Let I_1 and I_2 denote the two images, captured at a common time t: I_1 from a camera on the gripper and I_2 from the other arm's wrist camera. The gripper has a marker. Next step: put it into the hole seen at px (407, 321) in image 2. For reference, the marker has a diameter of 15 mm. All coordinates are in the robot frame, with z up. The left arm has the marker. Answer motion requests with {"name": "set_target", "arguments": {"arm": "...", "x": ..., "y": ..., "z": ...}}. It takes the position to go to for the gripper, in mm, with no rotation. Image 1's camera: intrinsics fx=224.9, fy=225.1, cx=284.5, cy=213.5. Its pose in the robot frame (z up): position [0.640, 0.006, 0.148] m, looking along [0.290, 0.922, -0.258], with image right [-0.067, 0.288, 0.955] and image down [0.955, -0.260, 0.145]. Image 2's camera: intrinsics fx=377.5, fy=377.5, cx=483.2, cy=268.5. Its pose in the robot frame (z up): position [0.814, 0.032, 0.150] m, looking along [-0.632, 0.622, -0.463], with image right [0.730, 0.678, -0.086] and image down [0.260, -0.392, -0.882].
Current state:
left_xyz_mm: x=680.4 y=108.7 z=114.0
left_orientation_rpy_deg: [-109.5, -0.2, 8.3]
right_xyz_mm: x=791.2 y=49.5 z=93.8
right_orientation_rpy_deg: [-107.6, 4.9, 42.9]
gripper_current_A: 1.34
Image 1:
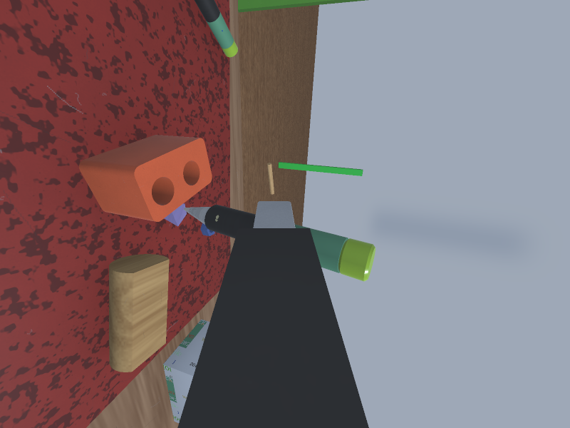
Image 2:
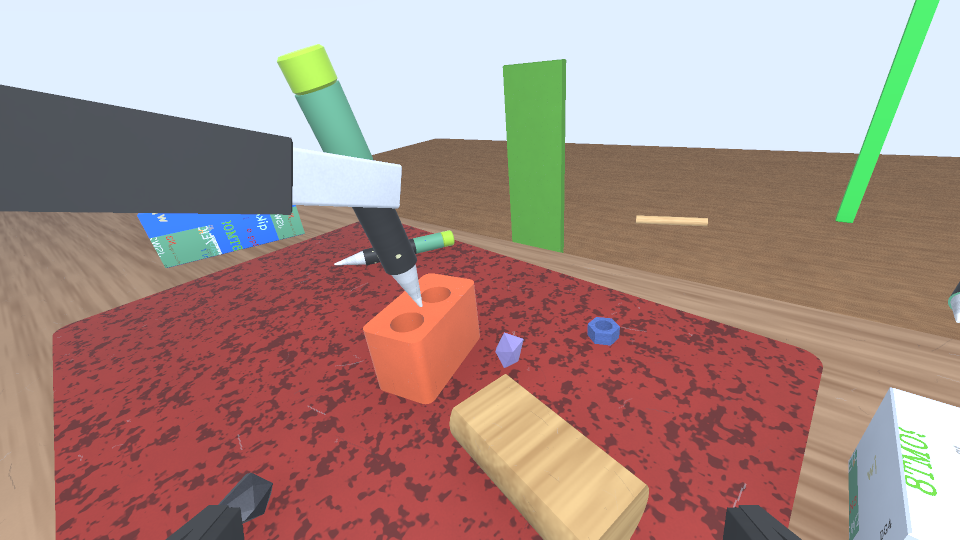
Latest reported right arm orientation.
[-107.6, 4.9, 42.9]
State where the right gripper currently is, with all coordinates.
x=791.2 y=49.5 z=93.8
